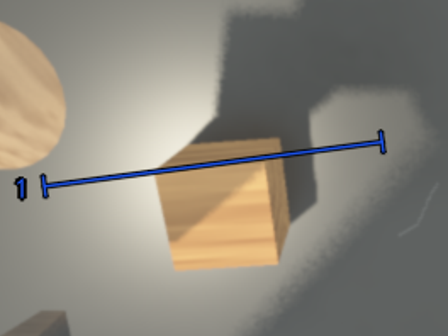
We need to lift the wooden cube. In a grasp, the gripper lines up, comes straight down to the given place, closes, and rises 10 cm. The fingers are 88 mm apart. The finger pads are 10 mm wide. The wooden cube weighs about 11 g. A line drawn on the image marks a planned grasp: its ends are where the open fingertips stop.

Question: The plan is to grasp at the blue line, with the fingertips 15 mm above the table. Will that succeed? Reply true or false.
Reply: true
